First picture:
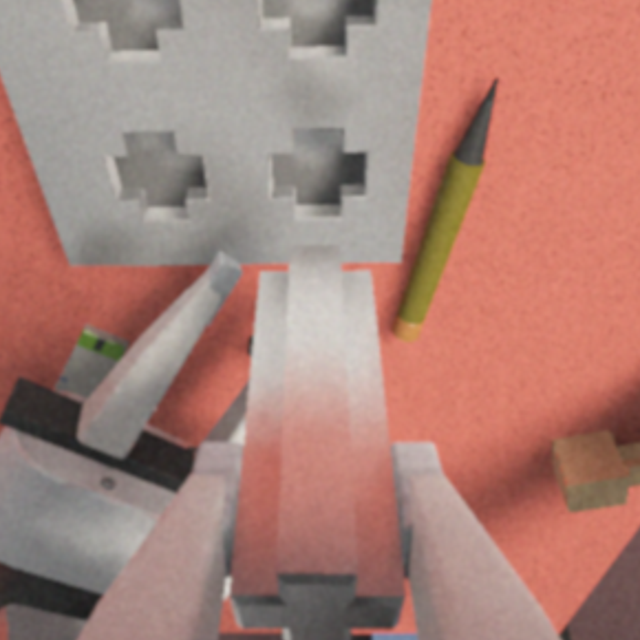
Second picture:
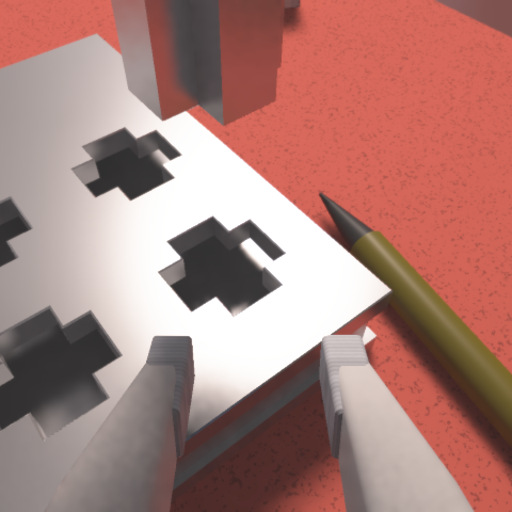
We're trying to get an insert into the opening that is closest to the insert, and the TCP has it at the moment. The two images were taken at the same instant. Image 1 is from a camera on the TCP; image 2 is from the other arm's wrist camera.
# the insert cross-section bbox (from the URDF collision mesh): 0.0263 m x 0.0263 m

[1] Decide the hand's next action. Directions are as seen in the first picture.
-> It's lined up and straight, so slide it straight in.
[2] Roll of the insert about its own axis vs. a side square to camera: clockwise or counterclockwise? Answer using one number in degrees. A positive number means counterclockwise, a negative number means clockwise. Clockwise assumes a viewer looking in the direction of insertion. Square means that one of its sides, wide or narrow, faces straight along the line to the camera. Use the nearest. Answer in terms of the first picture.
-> 0
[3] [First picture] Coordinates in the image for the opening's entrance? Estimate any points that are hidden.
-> (318, 176)
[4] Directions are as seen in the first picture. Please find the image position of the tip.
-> (315, 286)
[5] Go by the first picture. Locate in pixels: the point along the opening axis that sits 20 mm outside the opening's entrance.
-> (318, 211)
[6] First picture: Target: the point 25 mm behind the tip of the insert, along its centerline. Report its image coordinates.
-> (315, 359)
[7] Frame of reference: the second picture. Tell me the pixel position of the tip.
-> (206, 83)
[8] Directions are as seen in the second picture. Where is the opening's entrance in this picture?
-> (222, 262)
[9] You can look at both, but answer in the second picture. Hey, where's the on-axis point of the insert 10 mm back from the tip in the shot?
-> (203, 33)
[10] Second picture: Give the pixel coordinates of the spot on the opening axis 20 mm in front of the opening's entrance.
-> (219, 210)
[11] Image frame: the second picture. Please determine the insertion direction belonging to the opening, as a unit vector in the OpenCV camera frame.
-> [0.01, 0.62, 0.78]
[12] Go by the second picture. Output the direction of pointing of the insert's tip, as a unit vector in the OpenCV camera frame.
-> [0.01, 0.62, 0.78]
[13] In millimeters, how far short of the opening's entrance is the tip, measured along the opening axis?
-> 54.5 mm
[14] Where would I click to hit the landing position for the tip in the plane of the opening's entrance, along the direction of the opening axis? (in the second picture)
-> (218, 263)
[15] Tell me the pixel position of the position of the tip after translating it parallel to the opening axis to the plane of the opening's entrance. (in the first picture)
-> (314, 175)
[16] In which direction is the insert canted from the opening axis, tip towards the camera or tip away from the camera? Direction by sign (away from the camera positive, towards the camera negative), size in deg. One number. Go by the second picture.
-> 0
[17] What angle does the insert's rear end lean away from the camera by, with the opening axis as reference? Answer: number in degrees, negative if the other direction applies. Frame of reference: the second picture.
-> 0
